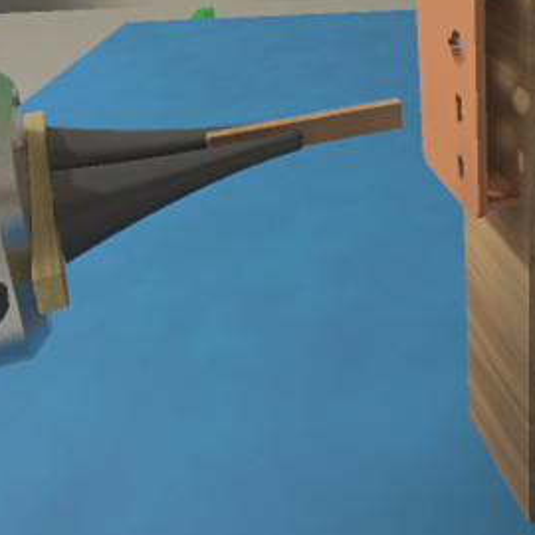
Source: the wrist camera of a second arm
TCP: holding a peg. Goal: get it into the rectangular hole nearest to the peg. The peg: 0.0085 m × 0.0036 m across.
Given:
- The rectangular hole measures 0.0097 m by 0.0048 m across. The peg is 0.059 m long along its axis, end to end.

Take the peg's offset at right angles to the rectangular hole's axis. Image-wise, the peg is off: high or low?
High
